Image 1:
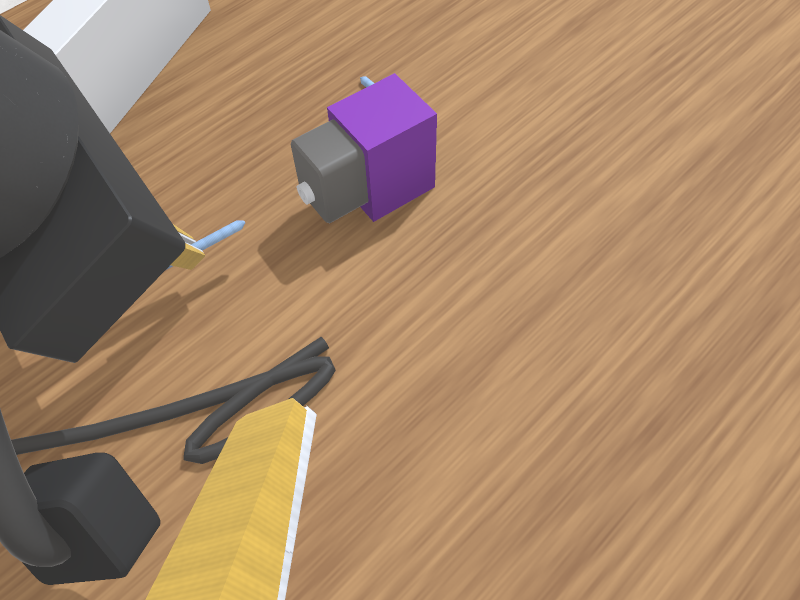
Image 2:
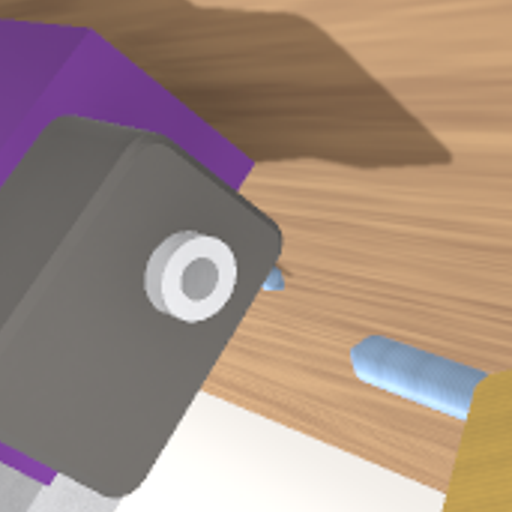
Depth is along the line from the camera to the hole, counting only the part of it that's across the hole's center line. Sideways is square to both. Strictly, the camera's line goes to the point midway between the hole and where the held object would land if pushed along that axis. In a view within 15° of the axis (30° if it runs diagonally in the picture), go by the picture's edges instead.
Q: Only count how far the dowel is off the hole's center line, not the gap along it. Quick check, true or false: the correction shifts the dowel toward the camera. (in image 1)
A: False
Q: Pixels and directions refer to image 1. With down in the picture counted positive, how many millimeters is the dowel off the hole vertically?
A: -1.5 mm
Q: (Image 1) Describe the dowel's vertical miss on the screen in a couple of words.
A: Too far up
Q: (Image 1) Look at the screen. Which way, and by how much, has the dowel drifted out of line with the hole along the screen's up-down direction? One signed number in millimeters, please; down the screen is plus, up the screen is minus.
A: -1.5 mm
